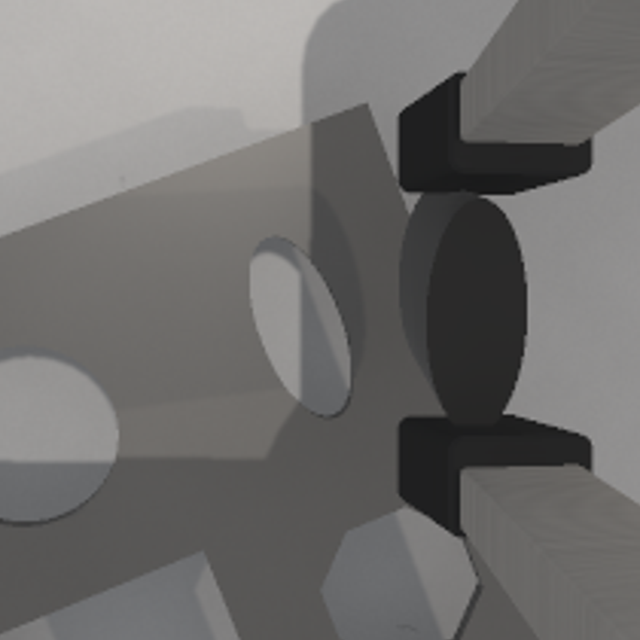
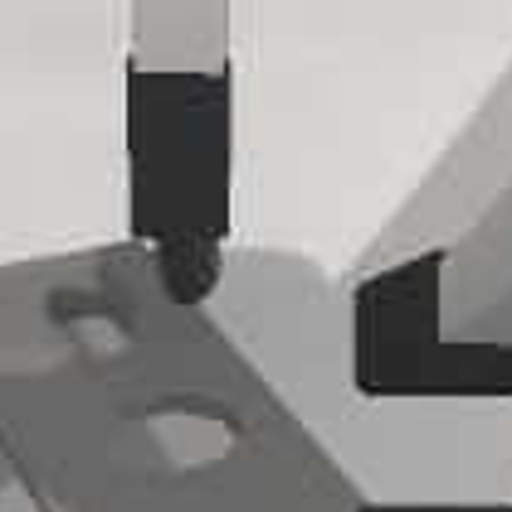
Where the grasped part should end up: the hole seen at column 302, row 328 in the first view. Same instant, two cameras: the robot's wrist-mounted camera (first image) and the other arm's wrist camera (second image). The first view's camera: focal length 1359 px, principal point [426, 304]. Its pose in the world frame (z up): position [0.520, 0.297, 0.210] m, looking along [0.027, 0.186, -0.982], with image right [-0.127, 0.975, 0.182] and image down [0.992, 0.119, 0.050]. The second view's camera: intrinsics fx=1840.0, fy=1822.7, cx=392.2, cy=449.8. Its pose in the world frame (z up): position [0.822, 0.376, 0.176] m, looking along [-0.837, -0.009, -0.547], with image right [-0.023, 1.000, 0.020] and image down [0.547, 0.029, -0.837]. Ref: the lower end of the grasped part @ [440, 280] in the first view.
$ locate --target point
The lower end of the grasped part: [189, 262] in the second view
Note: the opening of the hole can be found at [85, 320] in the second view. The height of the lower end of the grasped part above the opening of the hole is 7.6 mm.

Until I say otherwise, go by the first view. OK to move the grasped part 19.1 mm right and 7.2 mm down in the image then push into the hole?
Not yet. That move goes the wrong way. Tilt the grasped part's rear end 4.0 deg right and 5.4 deg up in the image, pivoting on its leading end. Twist it 21.3 deg counterclockwise, as seen from its rear end. Shift the grasped part 19.1 mm left and 7.2 mm down in the image. Then guide it straight in.
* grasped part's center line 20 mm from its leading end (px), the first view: [459, 299]
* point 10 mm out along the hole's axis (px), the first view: [308, 333]
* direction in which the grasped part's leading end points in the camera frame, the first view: [-0.11, -0.14, 0.98]
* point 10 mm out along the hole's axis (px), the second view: [81, 271]
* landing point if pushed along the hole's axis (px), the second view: [190, 298]
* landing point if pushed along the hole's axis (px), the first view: [430, 278]
